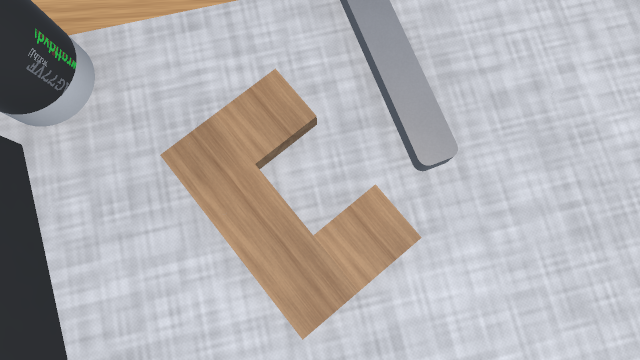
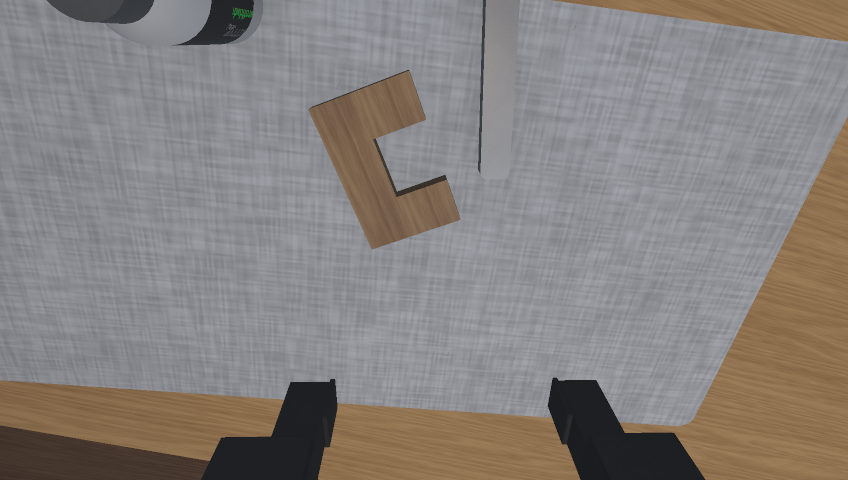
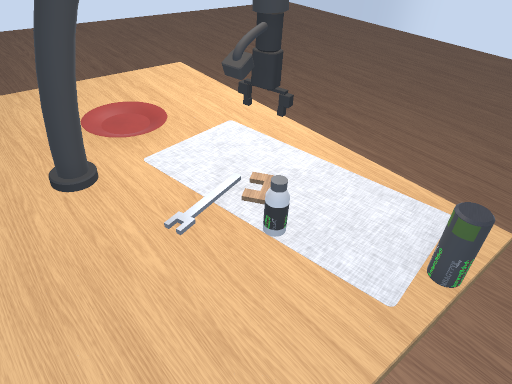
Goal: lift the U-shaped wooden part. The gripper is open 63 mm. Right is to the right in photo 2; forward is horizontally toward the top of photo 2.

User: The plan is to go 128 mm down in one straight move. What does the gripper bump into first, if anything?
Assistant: Nothing
